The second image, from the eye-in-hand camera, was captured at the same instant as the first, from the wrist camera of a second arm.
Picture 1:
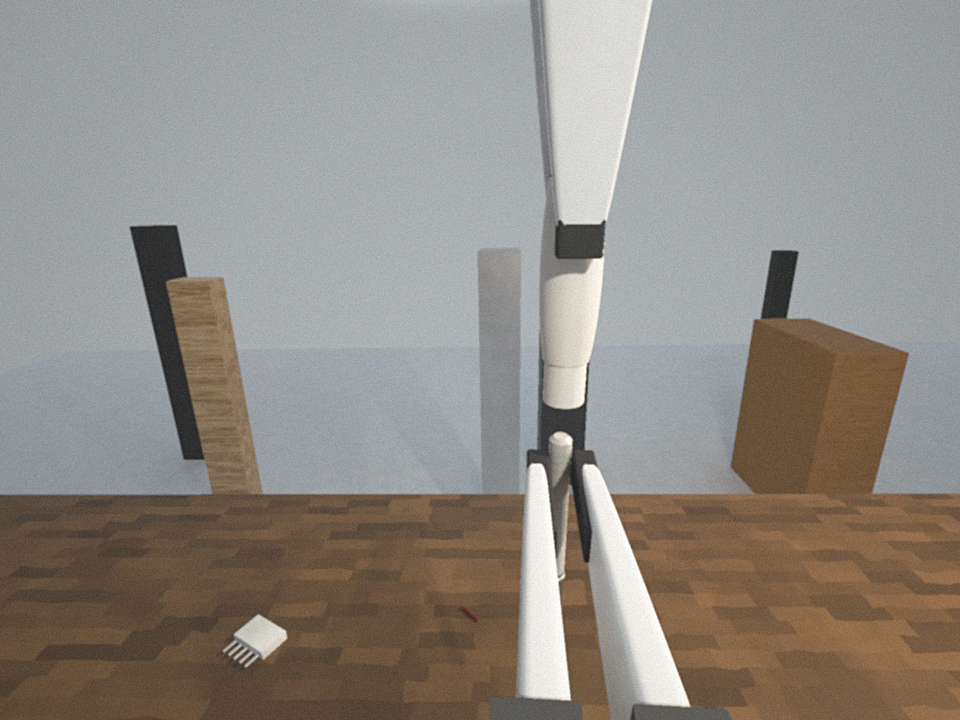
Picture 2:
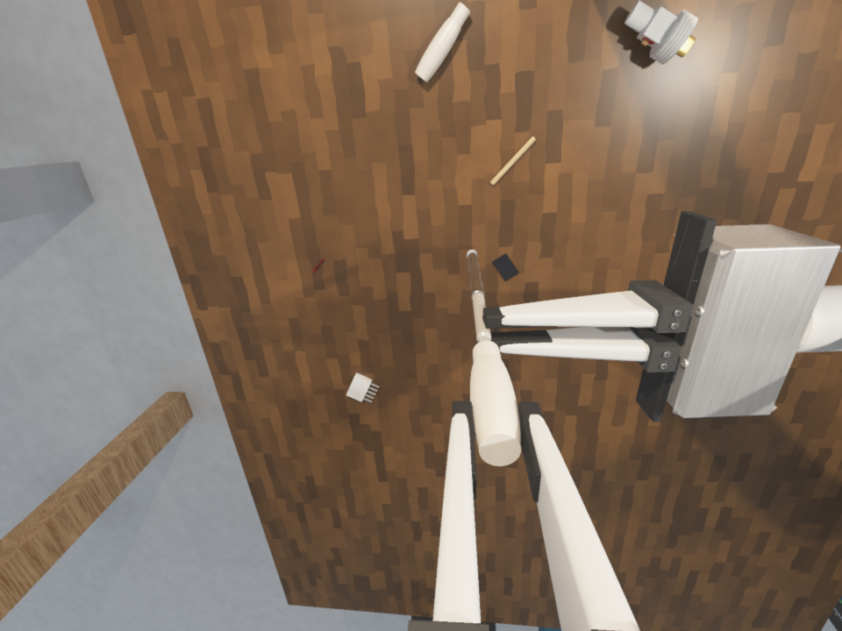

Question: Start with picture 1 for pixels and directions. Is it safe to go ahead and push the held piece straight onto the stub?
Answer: Yes. It's lined up and straight, so push it straight on.
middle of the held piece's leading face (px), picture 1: x=563, y=400
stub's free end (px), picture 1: x=561, y=435
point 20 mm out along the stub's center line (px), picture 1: x=563, y=387
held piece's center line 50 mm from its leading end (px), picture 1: x=571, y=262
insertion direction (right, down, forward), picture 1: [0.01, 0.94, 0.35]
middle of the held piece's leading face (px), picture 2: x=485, y=352
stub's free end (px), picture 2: x=484, y=339
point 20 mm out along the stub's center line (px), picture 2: x=486, y=357
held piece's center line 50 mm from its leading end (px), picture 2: x=493, y=408
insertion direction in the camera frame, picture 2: [0.07, -0.42, 0.90]
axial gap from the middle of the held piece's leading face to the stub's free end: 14.7 mm
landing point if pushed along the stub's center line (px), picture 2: x=484, y=339
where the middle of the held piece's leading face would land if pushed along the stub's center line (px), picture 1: x=561, y=435
